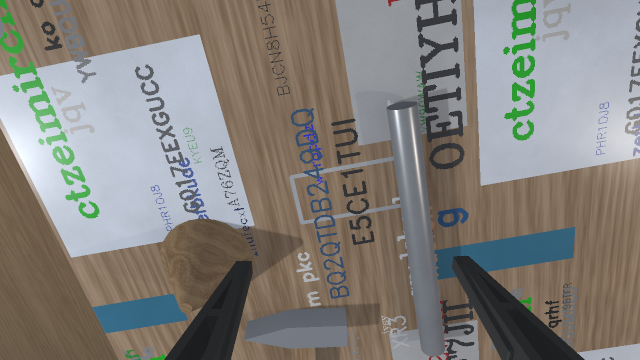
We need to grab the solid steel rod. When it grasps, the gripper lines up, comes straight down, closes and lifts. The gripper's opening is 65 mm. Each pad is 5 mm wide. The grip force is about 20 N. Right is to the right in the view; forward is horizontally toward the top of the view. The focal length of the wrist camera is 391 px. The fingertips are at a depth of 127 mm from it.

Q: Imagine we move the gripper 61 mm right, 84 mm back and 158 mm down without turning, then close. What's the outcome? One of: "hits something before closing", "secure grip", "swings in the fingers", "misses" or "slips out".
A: secure grip

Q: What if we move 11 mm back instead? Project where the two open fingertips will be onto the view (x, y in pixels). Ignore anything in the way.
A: [254, 293] and [448, 288]

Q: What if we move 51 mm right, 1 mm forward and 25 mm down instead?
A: [393, 225] and [562, 221]

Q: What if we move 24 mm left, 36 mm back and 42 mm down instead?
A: [218, 279] and [360, 276]
